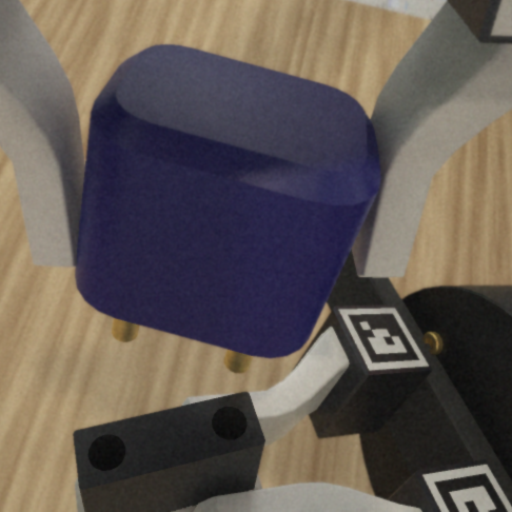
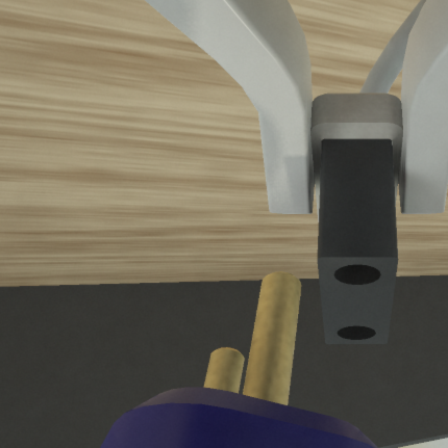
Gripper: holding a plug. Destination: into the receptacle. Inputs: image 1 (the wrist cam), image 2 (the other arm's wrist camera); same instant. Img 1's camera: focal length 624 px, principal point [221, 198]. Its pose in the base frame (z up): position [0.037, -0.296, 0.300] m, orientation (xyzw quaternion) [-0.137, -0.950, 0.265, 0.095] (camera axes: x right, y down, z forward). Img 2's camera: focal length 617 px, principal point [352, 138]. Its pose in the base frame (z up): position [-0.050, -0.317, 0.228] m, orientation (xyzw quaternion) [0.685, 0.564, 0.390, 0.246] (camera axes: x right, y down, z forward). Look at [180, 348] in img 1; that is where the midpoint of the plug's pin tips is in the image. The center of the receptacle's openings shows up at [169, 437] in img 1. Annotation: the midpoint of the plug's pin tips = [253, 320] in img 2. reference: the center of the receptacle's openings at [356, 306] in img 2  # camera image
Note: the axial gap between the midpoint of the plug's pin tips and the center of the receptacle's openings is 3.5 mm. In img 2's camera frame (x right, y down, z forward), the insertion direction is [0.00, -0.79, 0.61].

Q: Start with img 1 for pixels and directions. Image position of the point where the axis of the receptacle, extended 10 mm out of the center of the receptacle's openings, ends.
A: [169, 404]

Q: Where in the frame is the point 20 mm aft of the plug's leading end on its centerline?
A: [203, 262]

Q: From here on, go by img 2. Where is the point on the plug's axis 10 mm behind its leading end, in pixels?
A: [238, 401]

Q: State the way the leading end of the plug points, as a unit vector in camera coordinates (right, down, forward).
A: [0.04, -0.68, 0.74]

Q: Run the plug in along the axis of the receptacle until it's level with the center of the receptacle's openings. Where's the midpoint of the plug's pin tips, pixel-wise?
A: [255, 292]

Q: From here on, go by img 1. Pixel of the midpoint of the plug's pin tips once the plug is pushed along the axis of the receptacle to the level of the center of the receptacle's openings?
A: [180, 360]

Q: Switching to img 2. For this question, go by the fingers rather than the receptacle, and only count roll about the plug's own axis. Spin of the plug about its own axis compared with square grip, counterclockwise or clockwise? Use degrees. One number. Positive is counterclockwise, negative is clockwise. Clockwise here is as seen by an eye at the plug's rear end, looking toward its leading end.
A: -9

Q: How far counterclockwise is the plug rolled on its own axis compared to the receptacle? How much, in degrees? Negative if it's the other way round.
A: -26

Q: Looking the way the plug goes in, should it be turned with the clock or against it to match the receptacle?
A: Against it

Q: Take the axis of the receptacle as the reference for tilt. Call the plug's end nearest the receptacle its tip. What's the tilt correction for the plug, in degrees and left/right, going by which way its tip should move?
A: 3° left

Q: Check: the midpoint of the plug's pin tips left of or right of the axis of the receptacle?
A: Left

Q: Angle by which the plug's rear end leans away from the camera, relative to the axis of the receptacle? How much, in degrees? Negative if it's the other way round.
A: -9

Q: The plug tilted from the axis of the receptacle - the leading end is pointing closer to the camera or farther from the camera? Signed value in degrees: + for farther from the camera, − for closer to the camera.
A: 9

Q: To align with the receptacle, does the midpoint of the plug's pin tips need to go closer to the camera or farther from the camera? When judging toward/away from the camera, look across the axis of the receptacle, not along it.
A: Farther

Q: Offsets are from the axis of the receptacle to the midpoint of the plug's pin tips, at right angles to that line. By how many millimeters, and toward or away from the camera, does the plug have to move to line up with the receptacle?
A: 3.6 mm away from the camera.
